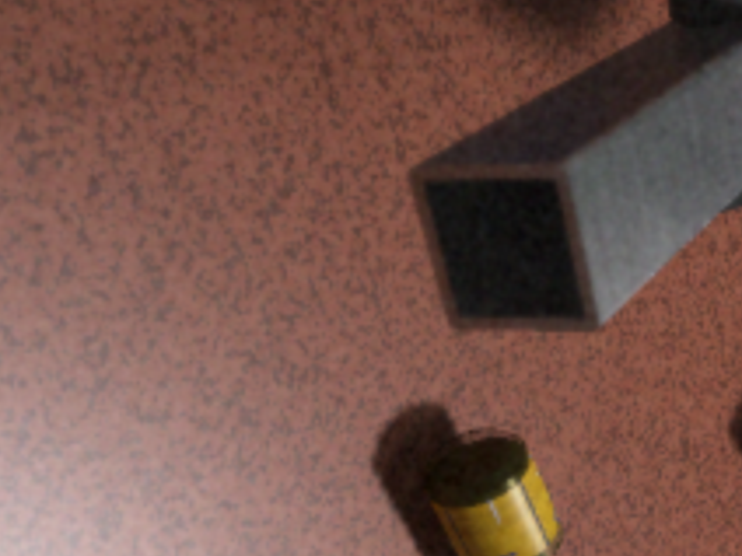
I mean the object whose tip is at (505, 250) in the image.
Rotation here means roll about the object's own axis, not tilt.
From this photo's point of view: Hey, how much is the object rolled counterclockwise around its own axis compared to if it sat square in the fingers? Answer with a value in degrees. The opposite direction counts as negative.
+2
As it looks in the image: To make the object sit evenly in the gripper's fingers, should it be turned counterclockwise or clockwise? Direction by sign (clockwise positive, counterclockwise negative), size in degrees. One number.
+2
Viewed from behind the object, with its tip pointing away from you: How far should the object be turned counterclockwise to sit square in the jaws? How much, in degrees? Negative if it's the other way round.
+2
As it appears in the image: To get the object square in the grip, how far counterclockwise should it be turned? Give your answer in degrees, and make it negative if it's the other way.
-2
